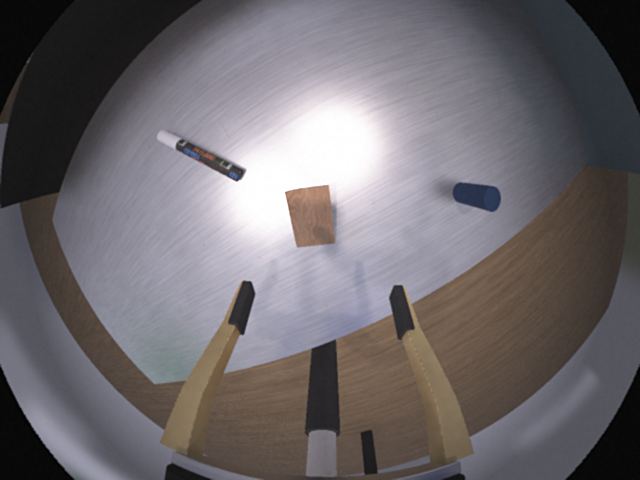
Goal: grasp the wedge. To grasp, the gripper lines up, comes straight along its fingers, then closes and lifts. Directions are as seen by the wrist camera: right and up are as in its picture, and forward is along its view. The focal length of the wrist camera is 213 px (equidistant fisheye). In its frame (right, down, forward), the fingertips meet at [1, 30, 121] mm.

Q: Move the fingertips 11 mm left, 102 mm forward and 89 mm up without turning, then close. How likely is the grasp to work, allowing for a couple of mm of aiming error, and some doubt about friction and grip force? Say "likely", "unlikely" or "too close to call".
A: likely

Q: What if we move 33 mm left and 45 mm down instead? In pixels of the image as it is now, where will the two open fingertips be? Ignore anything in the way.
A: [214, 347] and [335, 360]

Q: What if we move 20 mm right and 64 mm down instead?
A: [291, 378] and [409, 375]
